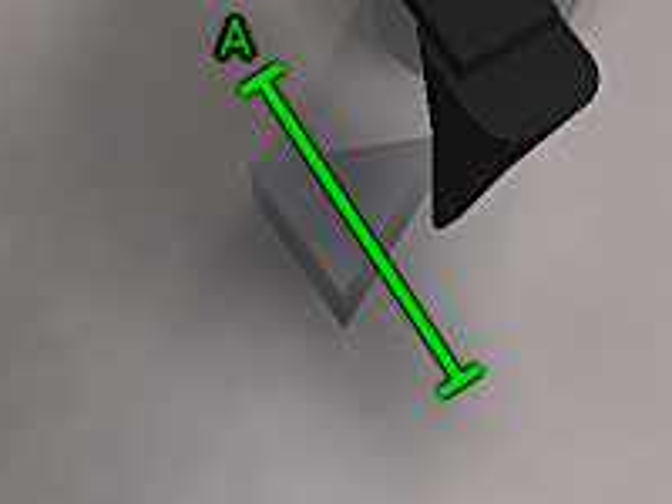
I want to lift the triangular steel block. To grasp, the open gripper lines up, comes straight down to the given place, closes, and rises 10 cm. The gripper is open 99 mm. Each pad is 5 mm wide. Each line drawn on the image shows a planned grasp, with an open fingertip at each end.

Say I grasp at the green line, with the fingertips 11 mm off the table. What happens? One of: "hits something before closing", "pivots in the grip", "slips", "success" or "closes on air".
success
